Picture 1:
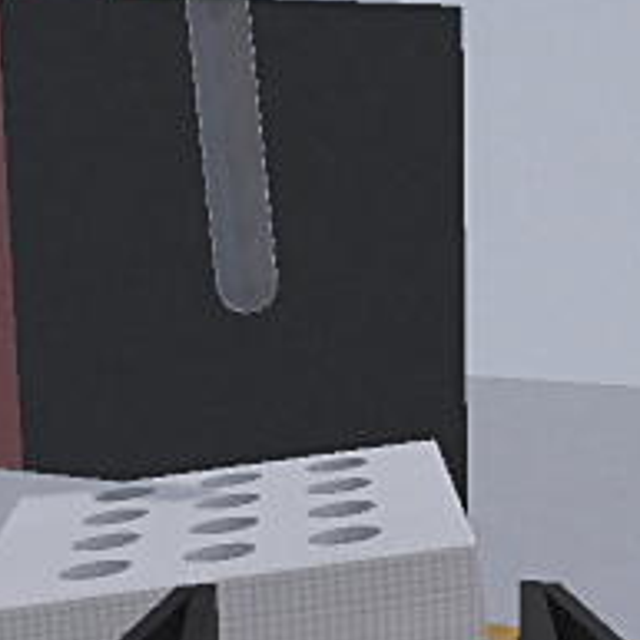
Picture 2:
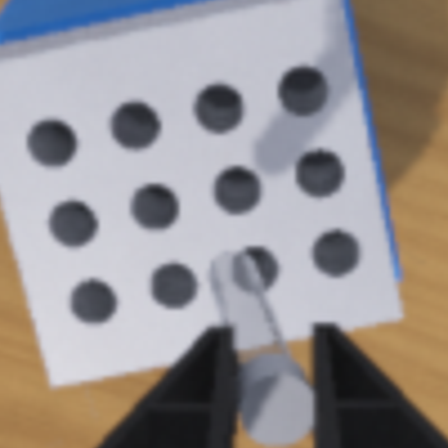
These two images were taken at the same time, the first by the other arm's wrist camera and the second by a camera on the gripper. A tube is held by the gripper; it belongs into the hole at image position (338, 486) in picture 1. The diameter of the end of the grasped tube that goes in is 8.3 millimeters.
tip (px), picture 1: (250, 312)
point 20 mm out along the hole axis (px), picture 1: (319, 345)
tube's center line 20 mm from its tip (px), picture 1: (234, 165)
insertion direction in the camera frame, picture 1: [0.13, 0.97, 0.21]
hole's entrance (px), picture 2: (254, 269)
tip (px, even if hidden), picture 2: (230, 268)
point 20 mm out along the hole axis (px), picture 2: (253, 302)
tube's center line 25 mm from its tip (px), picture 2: (246, 315)
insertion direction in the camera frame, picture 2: [0.00, -0.29, 0.96]
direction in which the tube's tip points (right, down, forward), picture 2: [-0.12, -0.29, 0.95]
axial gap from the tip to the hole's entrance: 26.1 mm
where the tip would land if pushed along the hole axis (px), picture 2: (234, 228)
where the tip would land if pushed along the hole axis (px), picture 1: (276, 497)
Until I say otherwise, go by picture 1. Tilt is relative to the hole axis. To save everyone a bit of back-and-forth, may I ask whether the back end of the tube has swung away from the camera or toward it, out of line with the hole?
Away
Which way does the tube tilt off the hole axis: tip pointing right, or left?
left
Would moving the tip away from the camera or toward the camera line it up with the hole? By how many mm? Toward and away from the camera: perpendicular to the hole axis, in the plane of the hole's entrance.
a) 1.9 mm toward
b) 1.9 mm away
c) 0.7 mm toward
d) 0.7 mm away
b
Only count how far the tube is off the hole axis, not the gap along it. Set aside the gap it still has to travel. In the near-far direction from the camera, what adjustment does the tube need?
Move it farther from the camera.
